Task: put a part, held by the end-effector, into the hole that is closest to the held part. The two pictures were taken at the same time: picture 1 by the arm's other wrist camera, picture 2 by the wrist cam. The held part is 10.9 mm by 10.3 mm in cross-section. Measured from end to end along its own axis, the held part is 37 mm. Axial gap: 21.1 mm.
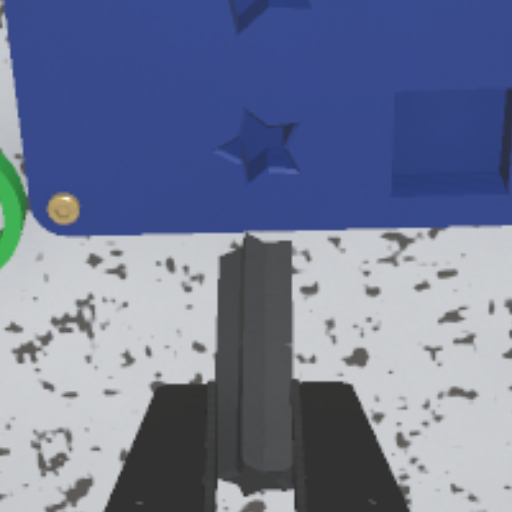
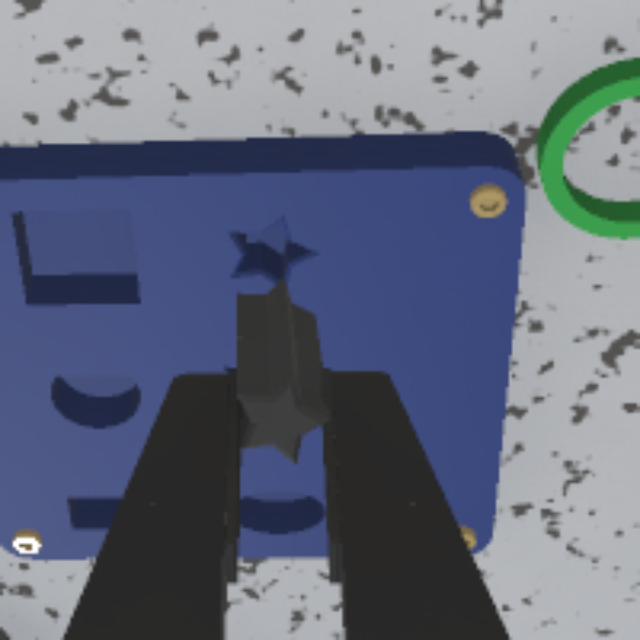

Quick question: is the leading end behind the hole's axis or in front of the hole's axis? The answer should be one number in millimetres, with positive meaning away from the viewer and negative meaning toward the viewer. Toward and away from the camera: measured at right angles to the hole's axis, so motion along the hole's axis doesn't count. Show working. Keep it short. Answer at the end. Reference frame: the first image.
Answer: The first image: leading end at [259, 252], hole at [260, 149]
The second image: leading end at [272, 314], hole at [269, 254]
Let g be the gap along the axis, d the offset away from the first image's camera, and s the offset to the right in the first image
s ≈ -0.5 mm
In the first image it looks 14.5 mm out along the axis: 0.45 g + 0.9 d = 14.5
In the second image it looks 8.1 mm out along the axis: 0.6 g - 0.8 d + 0.02 s = 8.1
Solving: g = 21.0 mm, d = 5.6 mm
=> 5.6
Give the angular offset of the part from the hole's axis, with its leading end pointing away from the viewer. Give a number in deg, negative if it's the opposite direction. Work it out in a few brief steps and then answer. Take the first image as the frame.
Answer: If it were straight, the part would be seen about 31° from end-on
It's seen about 51° from end-on
Its tail end leans 51 - 31 = 20° away from the viewer, so its leading end points toward the viewer
=> -20
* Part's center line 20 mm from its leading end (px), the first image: [258, 369]
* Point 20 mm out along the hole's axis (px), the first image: [262, 213]
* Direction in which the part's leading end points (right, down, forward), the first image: [0.06, -0.79, 0.60]
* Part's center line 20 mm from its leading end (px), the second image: [276, 368]
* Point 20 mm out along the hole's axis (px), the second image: [270, 341]
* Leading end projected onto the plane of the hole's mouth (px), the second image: [272, 222]
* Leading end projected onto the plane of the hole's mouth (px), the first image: [258, 183]
